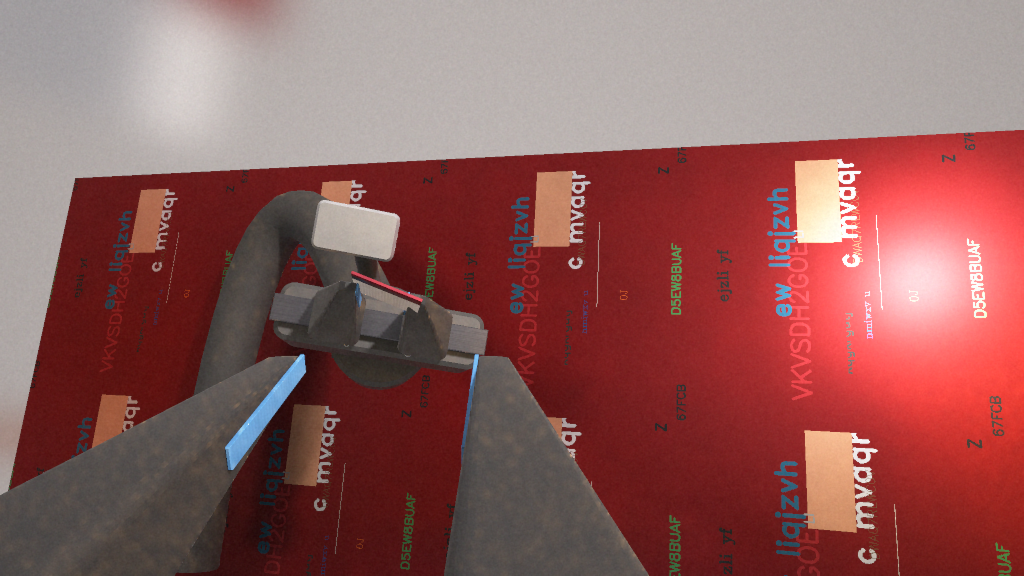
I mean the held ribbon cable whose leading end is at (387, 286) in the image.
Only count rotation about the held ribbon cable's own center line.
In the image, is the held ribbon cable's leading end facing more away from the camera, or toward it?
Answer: toward

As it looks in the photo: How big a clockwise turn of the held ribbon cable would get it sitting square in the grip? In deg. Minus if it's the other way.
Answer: -12

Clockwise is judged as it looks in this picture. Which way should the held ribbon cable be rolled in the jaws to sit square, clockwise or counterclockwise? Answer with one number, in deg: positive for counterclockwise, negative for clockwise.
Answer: 12
